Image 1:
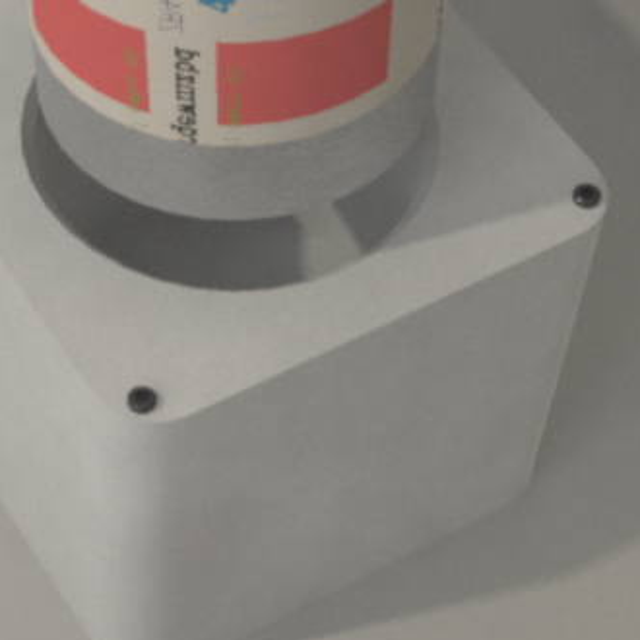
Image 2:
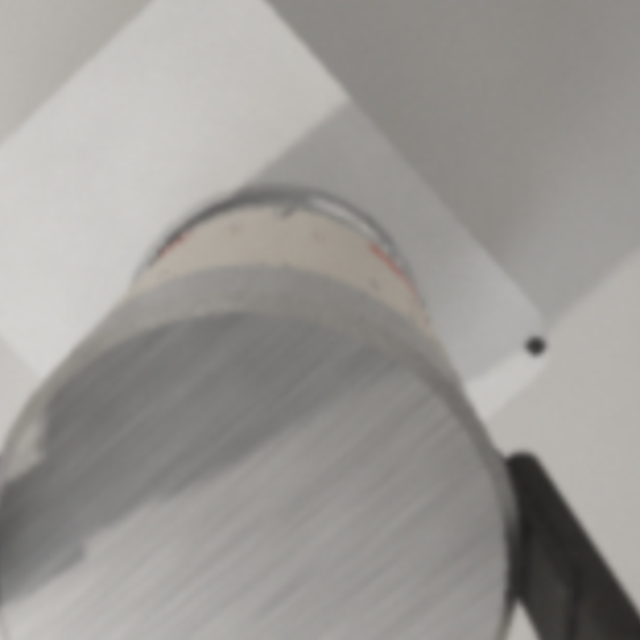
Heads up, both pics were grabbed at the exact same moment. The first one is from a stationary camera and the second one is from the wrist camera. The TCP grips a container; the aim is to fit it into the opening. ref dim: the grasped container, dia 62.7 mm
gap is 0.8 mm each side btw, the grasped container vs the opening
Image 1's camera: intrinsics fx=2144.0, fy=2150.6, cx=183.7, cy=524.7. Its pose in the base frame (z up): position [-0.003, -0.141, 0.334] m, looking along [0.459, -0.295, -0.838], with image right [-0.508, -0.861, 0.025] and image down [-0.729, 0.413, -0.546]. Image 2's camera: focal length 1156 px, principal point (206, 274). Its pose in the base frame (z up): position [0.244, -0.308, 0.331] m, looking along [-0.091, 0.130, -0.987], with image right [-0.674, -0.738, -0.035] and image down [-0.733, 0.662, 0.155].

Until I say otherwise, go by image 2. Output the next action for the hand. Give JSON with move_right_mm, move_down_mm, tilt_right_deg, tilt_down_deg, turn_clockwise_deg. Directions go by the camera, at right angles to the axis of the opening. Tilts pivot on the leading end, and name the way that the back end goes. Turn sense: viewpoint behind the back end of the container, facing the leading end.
{"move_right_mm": -0.4, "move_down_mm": -0.1, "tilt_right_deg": 3, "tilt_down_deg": 0, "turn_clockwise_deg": 0}
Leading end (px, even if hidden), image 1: (236, 79)
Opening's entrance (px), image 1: (230, 128)
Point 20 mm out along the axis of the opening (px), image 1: (236, 37)
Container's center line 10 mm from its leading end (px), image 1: (235, 32)
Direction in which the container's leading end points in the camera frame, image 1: [0.03, 0.56, 0.83]
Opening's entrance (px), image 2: (272, 336)
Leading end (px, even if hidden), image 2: (276, 347)
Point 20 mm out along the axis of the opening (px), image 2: (275, 356)
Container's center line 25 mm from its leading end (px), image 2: (272, 375)
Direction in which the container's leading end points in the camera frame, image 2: [0.09, -0.15, 0.98]
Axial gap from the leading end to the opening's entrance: 11 mm
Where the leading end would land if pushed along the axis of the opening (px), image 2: (274, 336)
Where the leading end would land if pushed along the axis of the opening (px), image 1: (233, 129)

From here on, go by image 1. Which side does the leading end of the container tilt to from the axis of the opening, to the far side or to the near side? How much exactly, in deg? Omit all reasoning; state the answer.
Near side, 1 degree
